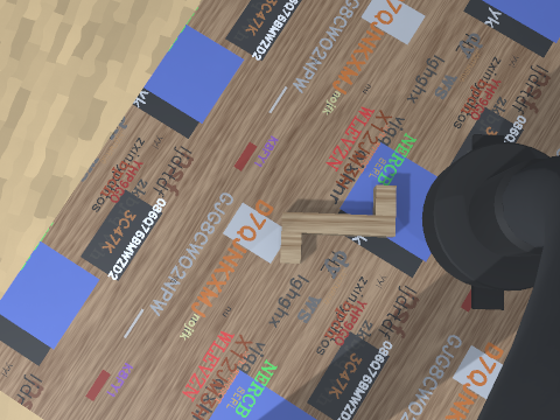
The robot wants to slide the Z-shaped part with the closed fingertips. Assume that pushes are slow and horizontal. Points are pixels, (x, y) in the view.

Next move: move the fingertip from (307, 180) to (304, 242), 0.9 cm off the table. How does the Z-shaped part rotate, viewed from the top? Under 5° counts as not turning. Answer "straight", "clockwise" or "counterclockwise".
counterclockwise
